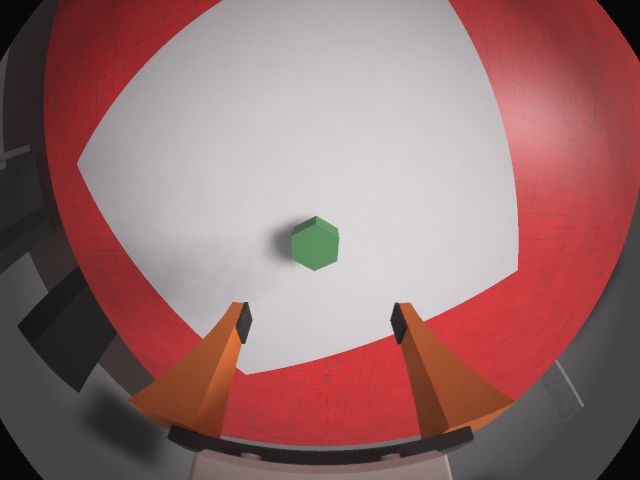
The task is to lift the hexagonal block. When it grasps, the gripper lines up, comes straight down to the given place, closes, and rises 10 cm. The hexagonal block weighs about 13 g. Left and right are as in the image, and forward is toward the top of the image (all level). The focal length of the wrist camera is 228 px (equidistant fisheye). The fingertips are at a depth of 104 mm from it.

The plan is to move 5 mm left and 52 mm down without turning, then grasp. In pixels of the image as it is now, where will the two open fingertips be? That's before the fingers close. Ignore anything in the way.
(262, 256) and (365, 257)

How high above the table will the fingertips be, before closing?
27 mm

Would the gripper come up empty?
Yes

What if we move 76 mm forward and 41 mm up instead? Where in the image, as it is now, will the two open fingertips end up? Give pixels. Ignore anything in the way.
(144, 162) and (499, 163)

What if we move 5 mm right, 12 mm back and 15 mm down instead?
(269, 308) and (390, 307)

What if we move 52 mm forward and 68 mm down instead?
(268, 175) and (374, 175)

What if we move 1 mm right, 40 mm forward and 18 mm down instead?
(249, 219) and (397, 220)

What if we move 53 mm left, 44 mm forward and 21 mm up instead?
(109, 250) and (258, 255)

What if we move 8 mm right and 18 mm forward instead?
(259, 283) and (414, 282)

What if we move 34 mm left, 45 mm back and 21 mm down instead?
(224, 331) and (321, 337)

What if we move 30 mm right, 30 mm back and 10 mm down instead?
(313, 336) and (423, 330)
